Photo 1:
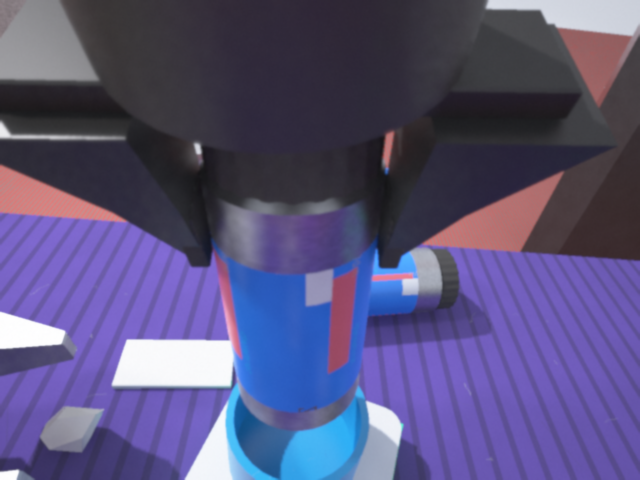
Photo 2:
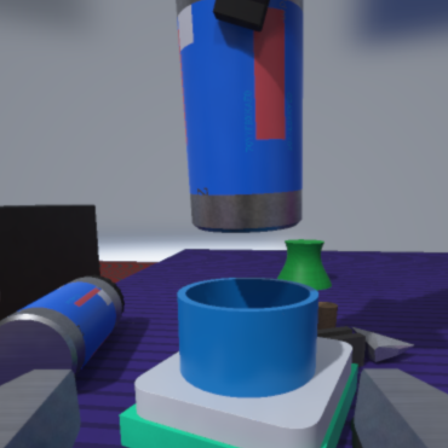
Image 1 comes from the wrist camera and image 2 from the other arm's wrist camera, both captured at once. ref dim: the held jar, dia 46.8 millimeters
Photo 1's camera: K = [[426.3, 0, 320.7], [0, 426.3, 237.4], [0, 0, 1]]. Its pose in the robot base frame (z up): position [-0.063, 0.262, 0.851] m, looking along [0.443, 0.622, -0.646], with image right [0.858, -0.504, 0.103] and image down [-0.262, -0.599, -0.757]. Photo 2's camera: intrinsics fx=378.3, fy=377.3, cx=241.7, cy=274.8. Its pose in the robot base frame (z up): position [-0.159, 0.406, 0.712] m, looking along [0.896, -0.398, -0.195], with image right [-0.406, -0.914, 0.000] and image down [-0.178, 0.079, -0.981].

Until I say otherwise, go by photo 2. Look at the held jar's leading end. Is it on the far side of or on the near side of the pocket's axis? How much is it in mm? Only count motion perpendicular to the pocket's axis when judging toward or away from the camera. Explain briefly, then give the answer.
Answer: Photo 2: bottom at (247, 224), pocket at (247, 291)
Photo 1: bottom at (298, 375), pocket at (298, 413)
Let g be the gap along the axis, d the offset away from photo 2's camera, and s the offset to the right in photo 2
s ≈ -0.4 mm
In photo 2 it looks 28.7 mm out along the axis: 0.97 g + 0.24 d = 28.7
In photo 1 it looks -1.9 mm across the axis (right is positive): 0.98 d + 0.19 s = -1.9
Solving: g = 30.0 mm, d = -1.9 mm
Final answer: Near side, 1.9 mm

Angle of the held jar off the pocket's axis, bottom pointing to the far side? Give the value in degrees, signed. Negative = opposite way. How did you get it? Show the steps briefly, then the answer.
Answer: If it were straight, the held jar would be seen about 86° from end-on
It's seen about 82° from end-on
Its top leans 86 - 82 = 4° to the near side, so its bottom points to the far side
Final answer: 4

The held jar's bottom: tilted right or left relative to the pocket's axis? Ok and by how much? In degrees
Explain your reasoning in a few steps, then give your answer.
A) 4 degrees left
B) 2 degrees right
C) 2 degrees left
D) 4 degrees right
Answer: Bottom at (247, 224)
50 mm back along its center line: (242, 98)
If it were straight, that would be at (247, 100)
The difference has a component of 4.6 px left
At about 2.5 px/mm, that's 4.6 / 2.5 = 1.8 mm
Its top leans asin(1.8 / 50) = 2° that way, so its bottom points right
Final answer: B
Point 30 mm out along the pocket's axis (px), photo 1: (303, 375)
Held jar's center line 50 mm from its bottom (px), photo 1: (296, 284)
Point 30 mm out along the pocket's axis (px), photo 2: (247, 224)
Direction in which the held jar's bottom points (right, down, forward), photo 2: [0.04, 0.96, 0.27]
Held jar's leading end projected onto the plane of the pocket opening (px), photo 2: (246, 292)
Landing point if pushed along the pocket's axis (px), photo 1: (294, 412)
